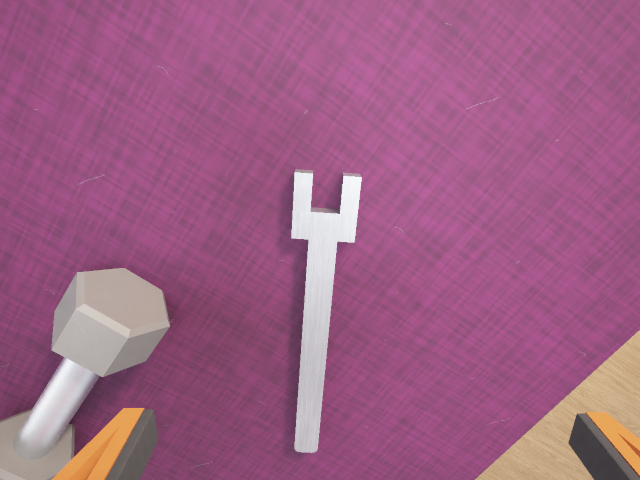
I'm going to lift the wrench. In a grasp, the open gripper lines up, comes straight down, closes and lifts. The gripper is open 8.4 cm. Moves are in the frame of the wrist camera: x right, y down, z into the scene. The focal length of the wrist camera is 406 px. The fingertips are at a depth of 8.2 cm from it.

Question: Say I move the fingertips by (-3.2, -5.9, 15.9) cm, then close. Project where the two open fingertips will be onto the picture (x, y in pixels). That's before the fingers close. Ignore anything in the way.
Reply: (211, 203) and (352, 205)

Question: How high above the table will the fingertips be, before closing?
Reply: 0.3 cm

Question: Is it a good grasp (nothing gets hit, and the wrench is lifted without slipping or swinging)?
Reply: No

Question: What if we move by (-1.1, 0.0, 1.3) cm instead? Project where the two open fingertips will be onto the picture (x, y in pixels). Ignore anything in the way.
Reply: (129, 399) and (488, 402)

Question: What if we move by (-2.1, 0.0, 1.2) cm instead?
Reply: (88, 400) and (450, 403)
